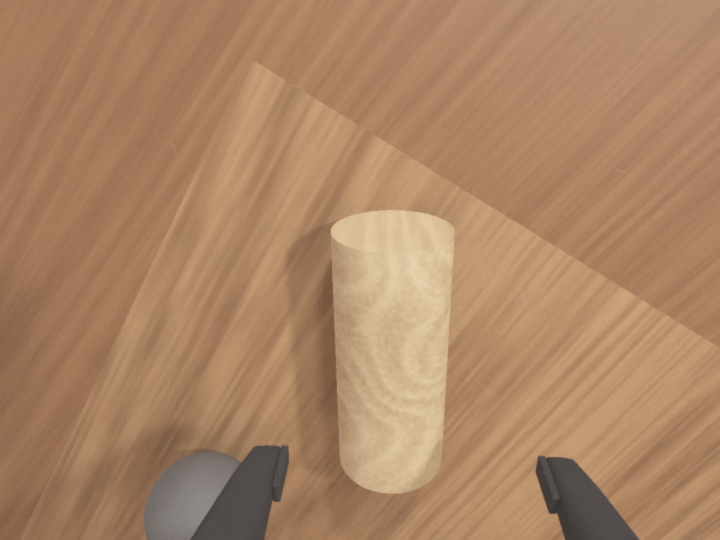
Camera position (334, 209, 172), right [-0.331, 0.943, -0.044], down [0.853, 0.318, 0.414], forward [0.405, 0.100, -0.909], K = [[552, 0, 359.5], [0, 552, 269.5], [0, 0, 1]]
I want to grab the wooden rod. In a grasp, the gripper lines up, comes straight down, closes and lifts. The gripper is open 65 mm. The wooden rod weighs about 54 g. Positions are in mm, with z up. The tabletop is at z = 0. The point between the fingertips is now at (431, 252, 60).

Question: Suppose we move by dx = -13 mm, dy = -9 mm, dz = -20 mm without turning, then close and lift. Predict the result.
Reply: The fingers miss it, and close on air.

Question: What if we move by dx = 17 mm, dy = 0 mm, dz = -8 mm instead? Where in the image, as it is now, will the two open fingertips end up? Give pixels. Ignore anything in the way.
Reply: (276, 476) and (502, 486)

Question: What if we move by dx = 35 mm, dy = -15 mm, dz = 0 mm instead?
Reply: (206, 526) and (432, 536)

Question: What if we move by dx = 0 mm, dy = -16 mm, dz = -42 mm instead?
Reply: (264, 349) and (461, 356)

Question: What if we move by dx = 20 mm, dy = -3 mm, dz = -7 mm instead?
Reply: (262, 482) and (487, 491)

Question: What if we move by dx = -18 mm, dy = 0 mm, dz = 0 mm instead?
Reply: (309, 401) and (569, 411)

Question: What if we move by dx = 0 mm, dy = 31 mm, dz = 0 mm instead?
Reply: (397, 485) and (641, 495)
